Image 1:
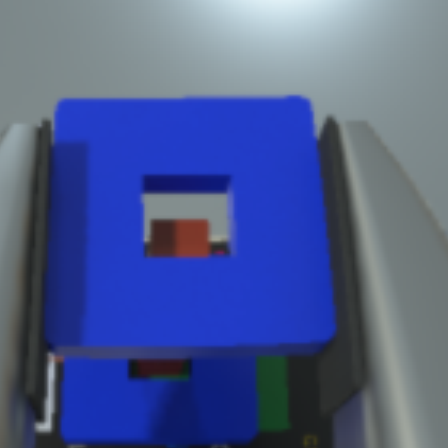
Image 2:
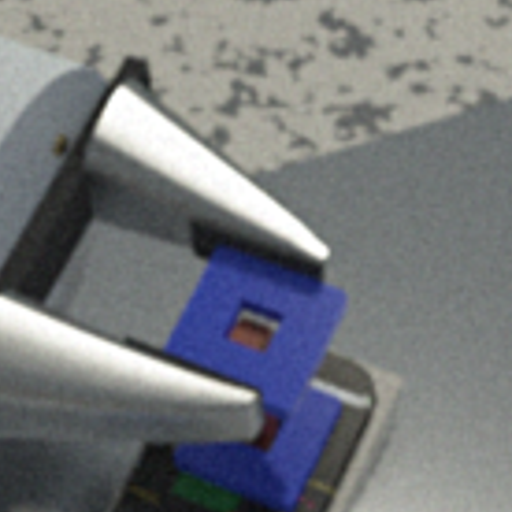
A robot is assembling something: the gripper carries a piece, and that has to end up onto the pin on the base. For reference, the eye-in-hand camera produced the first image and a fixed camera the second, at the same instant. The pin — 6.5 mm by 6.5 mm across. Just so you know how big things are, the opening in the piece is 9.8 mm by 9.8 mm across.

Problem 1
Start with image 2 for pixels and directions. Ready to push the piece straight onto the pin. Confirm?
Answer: Not yet. Shift the piece 1.2 mm away from the viewer. Then push it straight on.
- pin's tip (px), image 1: x=180, y=245
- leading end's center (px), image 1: x=185, y=232
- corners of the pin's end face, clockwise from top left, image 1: x=151, y=219, x=208, y=218, x=210, y=271, x=151, y=272
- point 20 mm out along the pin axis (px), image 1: x=194, y=168
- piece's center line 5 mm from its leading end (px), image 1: x=188, y=215
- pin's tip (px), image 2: x=249, y=333
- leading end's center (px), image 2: x=254, y=337
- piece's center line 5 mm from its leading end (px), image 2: x=253, y=326
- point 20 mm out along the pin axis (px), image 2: x=245, y=286
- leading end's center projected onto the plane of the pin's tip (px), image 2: x=254, y=338
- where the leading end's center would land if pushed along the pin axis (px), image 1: x=185, y=233
